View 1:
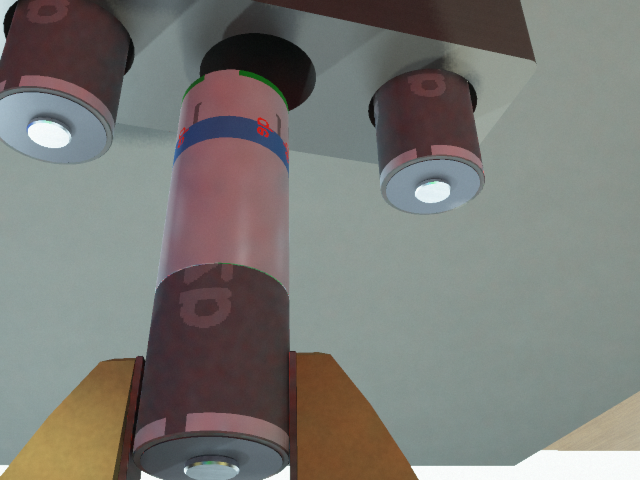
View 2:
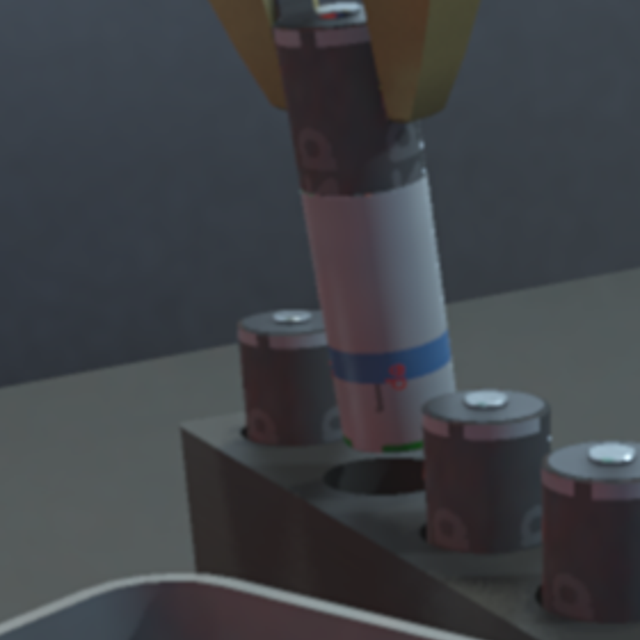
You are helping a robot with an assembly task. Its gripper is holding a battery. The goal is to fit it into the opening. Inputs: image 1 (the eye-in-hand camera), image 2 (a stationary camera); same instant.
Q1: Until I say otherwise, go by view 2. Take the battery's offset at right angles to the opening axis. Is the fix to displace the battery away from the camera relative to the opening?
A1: Yes

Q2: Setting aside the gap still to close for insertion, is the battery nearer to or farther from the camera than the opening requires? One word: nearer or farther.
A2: nearer

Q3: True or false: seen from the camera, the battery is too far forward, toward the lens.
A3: True

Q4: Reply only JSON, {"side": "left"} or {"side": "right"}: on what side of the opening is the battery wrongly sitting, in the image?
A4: {"side": "right"}

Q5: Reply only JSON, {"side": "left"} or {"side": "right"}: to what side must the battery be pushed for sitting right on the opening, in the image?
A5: {"side": "left"}

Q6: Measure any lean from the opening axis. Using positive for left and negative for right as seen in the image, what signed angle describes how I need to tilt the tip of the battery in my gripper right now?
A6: 5°

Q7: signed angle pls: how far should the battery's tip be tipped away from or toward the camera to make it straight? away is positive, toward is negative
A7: -4°
